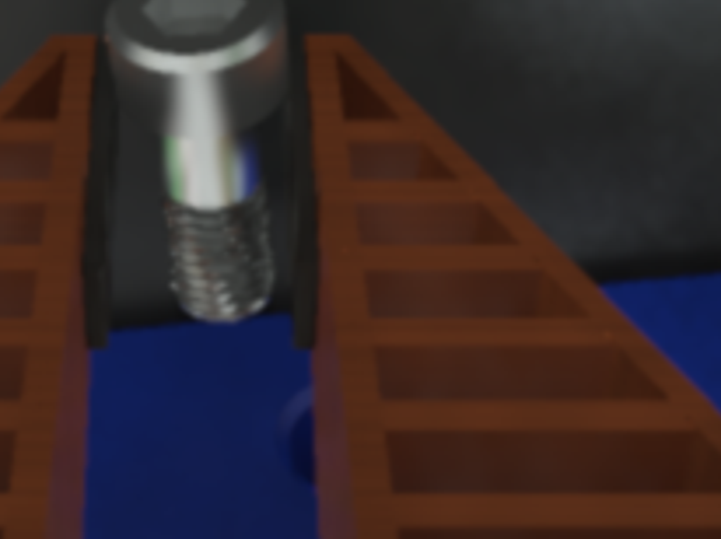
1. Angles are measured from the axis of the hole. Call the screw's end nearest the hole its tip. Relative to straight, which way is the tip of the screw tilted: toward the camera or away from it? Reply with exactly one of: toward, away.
toward
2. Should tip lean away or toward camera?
away
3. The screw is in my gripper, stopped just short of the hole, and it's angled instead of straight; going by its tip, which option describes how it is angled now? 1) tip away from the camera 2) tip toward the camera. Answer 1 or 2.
2
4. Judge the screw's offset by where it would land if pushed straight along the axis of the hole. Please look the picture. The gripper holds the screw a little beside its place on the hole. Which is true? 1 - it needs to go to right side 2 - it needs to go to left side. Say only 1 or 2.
1
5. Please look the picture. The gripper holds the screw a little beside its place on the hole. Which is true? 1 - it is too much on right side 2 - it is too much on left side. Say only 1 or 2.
2
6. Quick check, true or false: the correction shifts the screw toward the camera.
True
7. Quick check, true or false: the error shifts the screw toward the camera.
False
